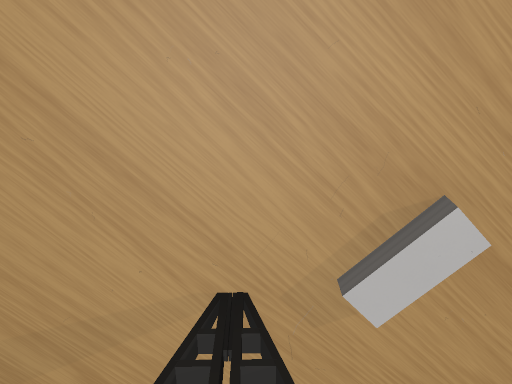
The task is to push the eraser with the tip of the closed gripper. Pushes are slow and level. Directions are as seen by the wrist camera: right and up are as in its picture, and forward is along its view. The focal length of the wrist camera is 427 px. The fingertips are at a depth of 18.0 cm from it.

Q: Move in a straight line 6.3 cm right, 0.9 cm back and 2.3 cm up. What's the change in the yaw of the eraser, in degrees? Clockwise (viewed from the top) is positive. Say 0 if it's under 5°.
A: 0

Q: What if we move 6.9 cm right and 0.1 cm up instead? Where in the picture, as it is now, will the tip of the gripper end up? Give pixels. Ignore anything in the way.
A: (396, 294)

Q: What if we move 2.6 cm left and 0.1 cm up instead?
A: (170, 293)
